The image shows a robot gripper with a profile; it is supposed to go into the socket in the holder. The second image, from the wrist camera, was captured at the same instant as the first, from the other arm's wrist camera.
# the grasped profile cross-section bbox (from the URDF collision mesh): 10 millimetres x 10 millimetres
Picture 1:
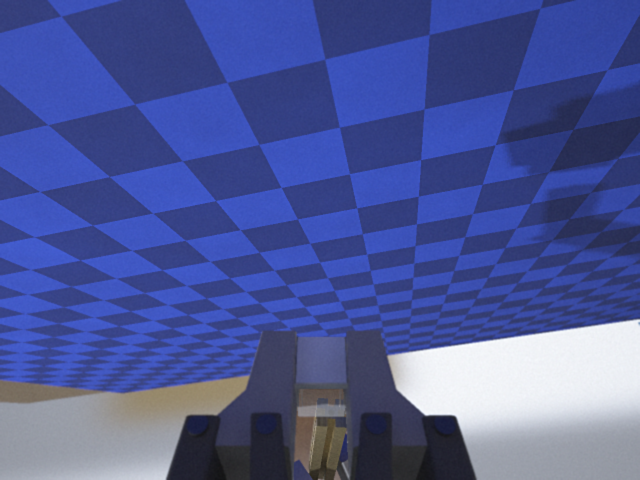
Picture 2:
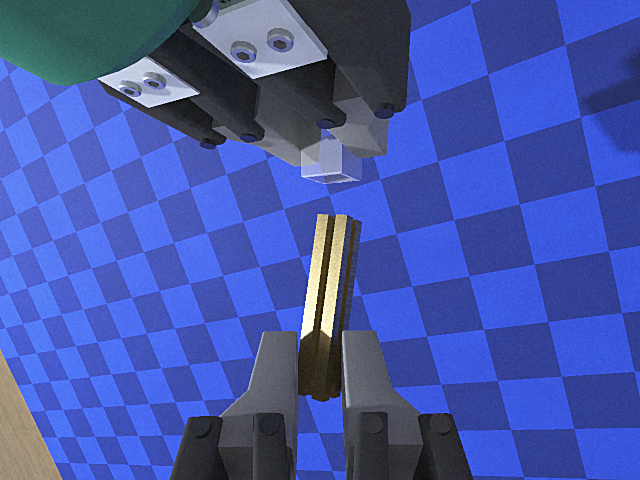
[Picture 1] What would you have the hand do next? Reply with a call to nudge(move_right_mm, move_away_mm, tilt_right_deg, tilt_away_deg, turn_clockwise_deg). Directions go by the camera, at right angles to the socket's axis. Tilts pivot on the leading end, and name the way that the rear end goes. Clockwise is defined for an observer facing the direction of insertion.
nudge(-3.5, 1.1, 4, 8, 2)
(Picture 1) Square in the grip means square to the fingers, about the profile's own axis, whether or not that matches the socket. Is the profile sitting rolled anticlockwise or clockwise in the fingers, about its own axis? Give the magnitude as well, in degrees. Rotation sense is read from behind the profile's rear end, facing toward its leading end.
Anticlockwise, 31°
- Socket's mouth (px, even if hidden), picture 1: (321, 394)
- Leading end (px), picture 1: (331, 412)
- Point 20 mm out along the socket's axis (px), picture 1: (321, 416)
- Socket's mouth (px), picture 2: (332, 178)
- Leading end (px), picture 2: (340, 218)
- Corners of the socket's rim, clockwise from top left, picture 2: (306, 177), (340, 173), (356, 180), (324, 183)
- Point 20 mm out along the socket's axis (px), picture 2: (332, 243)
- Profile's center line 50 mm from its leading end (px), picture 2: (317, 386)
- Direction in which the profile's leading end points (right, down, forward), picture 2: [0.13, -0.99, 0.10]
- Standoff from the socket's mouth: 12.5 mm
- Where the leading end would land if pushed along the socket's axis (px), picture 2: (340, 177)
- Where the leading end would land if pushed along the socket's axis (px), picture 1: (332, 398)
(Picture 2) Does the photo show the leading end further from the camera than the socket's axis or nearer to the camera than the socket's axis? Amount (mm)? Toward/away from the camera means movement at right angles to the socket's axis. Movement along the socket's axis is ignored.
Nearer, 2.7 mm
